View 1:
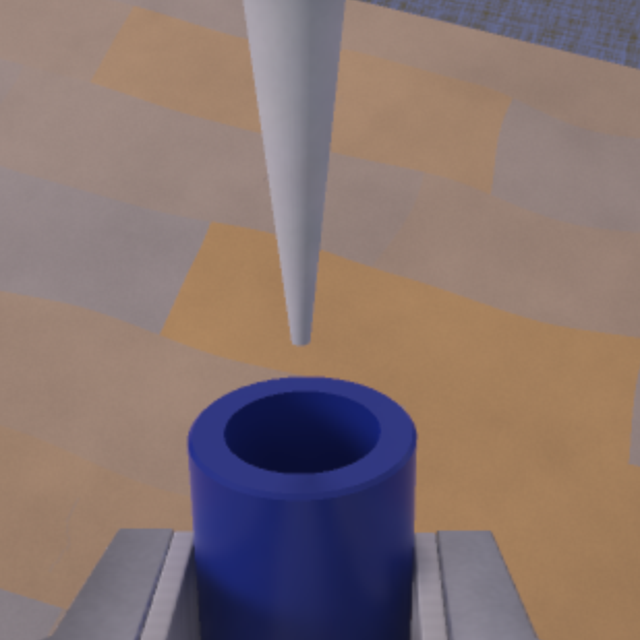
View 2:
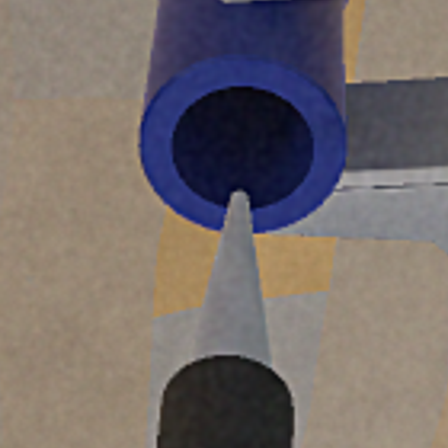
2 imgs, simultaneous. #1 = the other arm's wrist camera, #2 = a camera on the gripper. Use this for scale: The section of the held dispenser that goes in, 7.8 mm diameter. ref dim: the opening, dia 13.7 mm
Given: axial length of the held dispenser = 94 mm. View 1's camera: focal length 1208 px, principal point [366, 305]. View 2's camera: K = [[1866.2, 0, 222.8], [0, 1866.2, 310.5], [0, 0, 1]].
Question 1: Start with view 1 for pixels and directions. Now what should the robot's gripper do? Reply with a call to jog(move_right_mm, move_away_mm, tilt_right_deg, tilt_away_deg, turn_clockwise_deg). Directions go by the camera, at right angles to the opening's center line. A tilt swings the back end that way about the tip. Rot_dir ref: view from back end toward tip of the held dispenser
jog(0.0, 0.0, 0, 0, 0)
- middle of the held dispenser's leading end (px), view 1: [300, 341]
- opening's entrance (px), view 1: [302, 430]
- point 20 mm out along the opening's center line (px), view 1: [298, 218]
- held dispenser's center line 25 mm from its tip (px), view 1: [295, 47]
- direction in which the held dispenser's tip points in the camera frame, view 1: [-0.01, 0.90, 0.44]
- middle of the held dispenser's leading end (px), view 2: [239, 198]
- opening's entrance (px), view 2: [242, 149]
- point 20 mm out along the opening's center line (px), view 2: [235, 266]
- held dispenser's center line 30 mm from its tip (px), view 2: [227, 400]
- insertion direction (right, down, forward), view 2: [0.04, -0.58, 0.81]
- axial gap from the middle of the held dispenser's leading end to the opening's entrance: 8.8 mm
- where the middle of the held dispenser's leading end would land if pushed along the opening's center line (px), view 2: [242, 149]
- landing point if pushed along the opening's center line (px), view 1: [302, 430]
